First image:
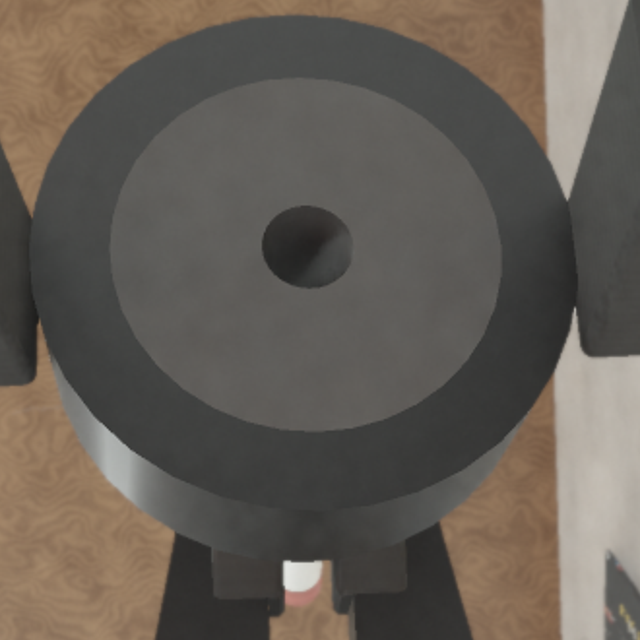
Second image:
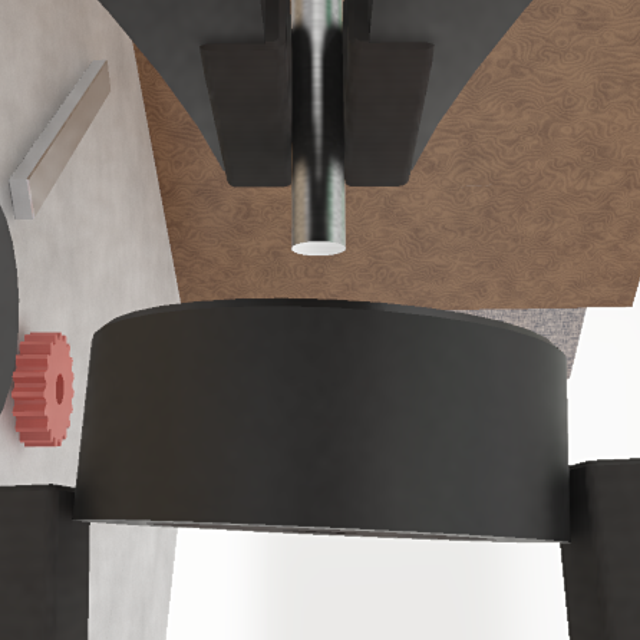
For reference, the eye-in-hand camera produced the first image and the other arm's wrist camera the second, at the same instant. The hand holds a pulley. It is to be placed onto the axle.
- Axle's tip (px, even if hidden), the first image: [303, 362]
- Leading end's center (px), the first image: [295, 329]
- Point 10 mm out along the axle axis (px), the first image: [304, 318]
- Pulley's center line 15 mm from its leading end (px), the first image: [306, 252]
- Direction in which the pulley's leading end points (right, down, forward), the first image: [-0.08, 0.34, 0.94]
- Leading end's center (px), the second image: [329, 350]
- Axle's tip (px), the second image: [318, 248]
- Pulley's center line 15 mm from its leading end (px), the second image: [321, 520]
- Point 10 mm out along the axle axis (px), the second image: [319, 353]
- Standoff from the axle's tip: 10 mm
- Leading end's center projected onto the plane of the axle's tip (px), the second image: [327, 246]
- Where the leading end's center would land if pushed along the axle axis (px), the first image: [294, 372]
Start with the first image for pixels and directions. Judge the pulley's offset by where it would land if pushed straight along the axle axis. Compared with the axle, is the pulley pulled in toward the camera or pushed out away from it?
Pulled in
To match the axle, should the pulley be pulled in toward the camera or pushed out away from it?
Pushed out
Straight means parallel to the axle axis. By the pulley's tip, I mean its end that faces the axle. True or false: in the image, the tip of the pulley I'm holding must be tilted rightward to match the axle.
True
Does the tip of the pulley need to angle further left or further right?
Further right
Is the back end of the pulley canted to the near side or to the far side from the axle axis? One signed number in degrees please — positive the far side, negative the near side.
0
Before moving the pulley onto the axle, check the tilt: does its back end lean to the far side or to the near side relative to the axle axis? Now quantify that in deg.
0°
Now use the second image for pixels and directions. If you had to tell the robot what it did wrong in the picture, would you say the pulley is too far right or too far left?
I'd say it's too far right.
